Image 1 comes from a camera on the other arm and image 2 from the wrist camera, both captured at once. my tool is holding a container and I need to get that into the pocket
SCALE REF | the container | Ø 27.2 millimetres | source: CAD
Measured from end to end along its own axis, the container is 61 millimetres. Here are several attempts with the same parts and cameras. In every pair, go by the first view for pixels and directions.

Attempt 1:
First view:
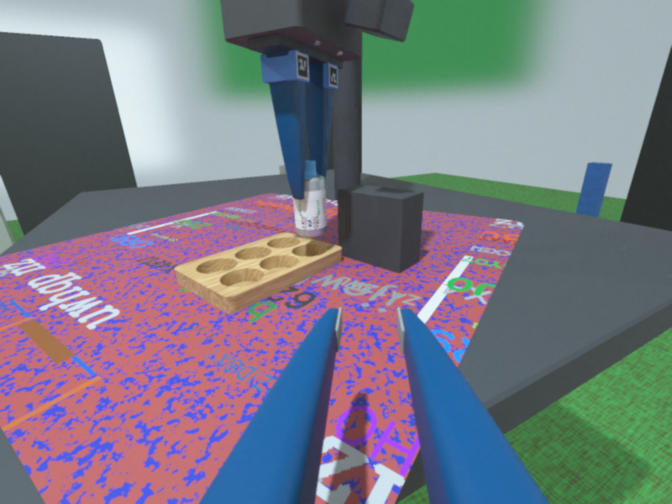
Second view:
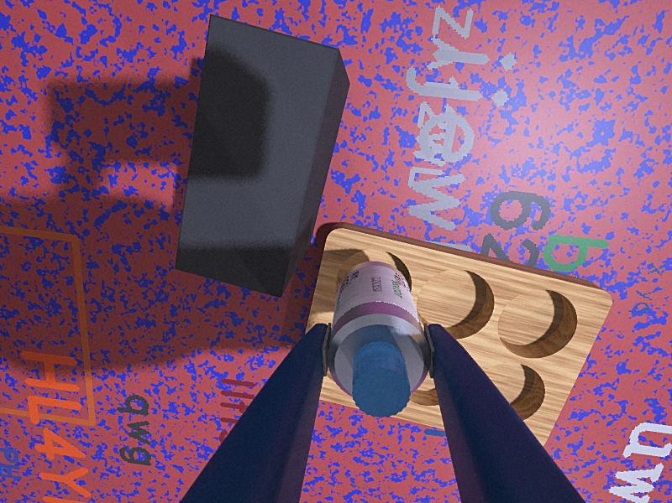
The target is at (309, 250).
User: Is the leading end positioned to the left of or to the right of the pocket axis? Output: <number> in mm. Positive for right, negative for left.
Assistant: 3

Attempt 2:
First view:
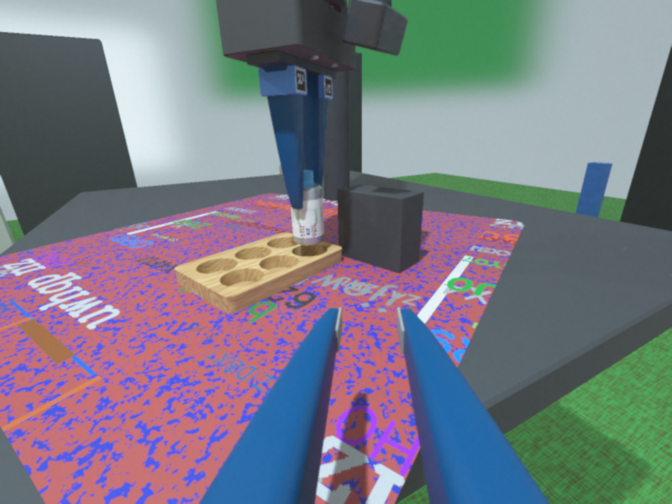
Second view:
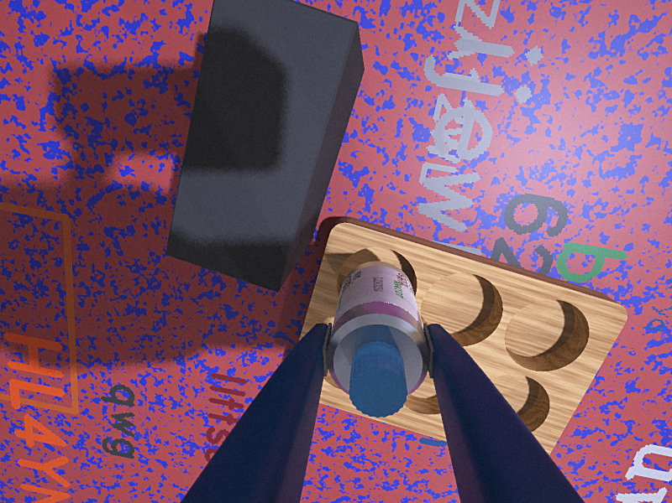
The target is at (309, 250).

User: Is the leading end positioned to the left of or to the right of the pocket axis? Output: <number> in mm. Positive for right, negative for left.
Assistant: 0

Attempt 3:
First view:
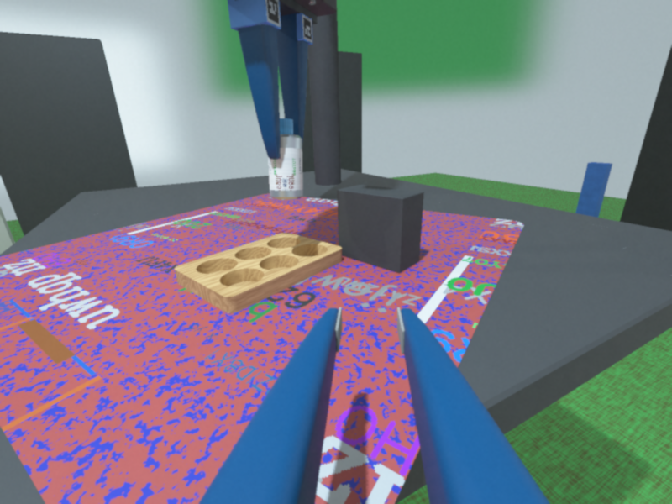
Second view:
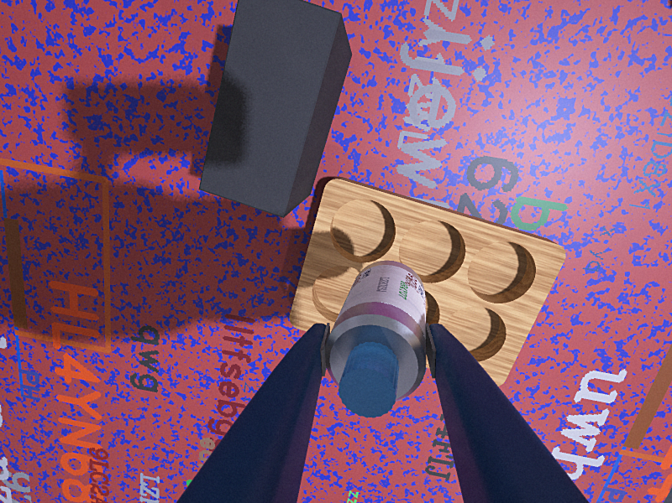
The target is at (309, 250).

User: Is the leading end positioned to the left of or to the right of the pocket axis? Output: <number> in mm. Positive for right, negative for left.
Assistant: -16

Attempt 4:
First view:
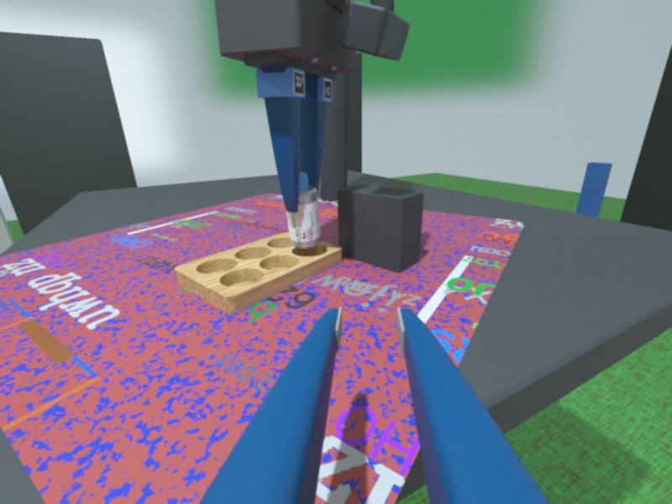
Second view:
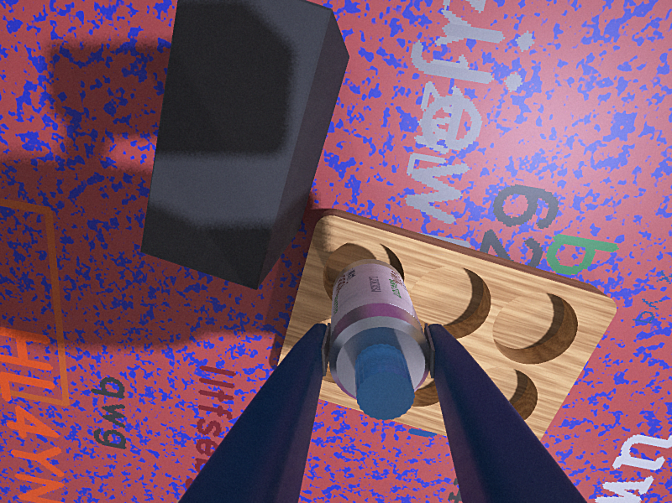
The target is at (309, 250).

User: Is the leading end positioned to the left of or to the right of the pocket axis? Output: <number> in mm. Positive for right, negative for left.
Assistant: -3

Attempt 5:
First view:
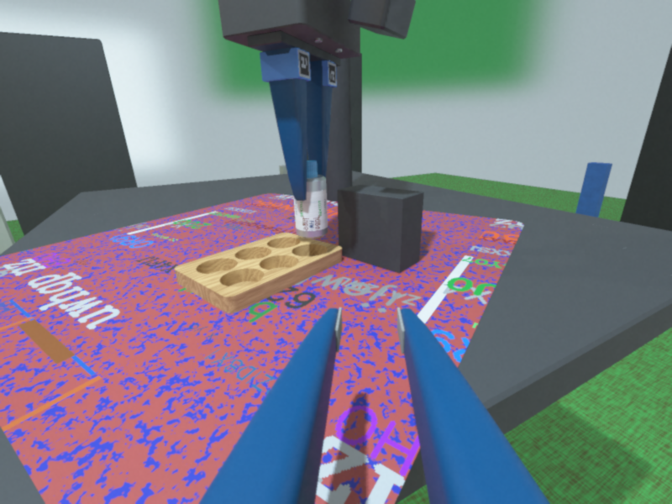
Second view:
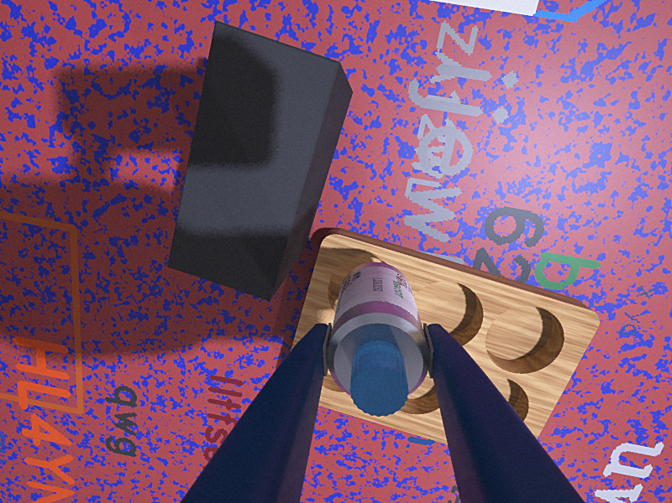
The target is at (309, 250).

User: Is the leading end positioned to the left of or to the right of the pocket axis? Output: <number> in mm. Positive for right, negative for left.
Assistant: 3
